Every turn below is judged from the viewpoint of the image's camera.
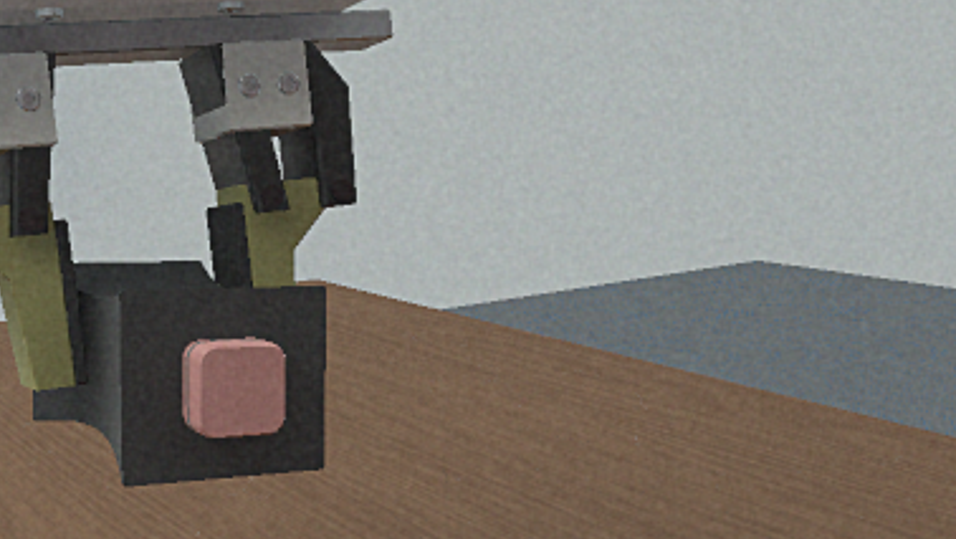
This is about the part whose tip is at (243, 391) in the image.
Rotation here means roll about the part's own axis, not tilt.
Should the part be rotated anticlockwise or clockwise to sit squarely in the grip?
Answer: anticlockwise
